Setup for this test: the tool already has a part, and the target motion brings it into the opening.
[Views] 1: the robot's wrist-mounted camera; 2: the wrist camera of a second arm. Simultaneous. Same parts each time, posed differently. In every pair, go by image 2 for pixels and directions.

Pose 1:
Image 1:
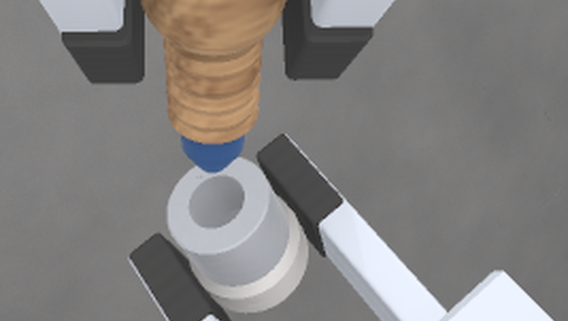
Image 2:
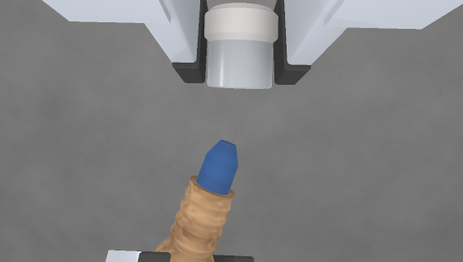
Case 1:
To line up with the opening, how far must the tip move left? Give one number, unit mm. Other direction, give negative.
-2.8
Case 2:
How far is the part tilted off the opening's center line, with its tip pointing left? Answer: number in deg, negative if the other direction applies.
-19
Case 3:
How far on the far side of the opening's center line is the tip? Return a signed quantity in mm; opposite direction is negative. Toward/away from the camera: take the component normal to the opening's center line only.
-5.4
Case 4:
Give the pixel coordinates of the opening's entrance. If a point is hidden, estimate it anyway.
(239, 86)
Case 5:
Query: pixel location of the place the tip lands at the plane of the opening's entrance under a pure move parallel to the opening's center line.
(230, 87)
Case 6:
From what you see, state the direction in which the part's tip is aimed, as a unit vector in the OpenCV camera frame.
[0.35, -0.92, 0.18]

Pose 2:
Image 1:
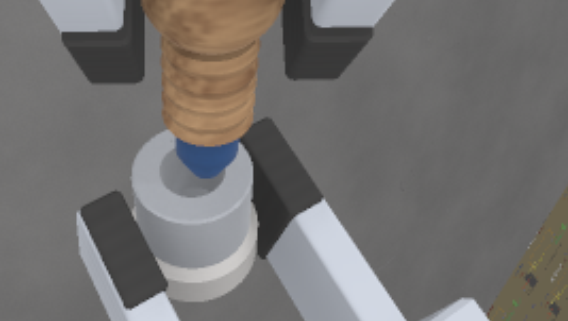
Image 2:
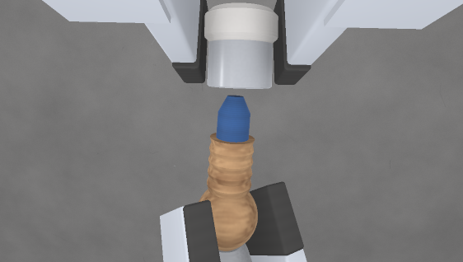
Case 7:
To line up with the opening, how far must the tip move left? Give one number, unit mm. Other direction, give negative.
-1.1
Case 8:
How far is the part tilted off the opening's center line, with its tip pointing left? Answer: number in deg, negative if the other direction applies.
-2
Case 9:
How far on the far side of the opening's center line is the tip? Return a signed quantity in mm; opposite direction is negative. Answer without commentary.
-2.5
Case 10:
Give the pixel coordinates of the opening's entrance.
(239, 86)
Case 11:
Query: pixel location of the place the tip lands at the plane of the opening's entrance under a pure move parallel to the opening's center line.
(235, 87)
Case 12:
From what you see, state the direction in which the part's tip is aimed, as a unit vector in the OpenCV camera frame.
[0.07, -1.00, 0.01]

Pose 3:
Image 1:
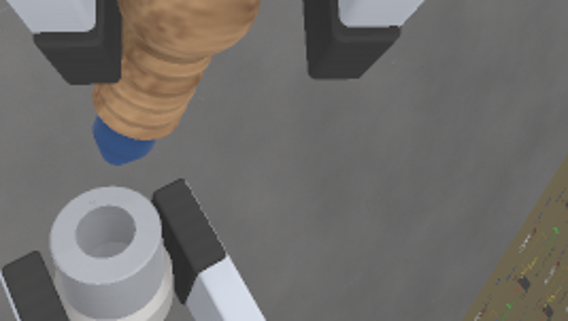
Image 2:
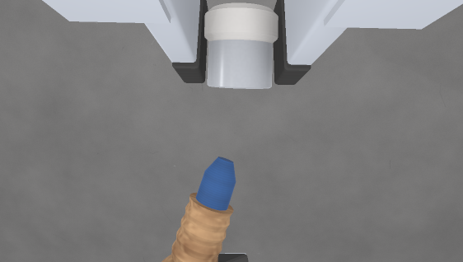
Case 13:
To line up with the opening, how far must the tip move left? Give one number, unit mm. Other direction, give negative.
-3.5
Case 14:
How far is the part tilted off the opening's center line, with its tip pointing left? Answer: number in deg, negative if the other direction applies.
-17
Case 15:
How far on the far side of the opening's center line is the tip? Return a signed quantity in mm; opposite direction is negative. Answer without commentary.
-1.8
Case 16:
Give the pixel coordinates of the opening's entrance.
(239, 86)
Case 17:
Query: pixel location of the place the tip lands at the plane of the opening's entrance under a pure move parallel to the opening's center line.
(228, 86)
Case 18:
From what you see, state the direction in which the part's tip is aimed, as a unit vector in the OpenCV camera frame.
[0.32, -0.92, 0.22]
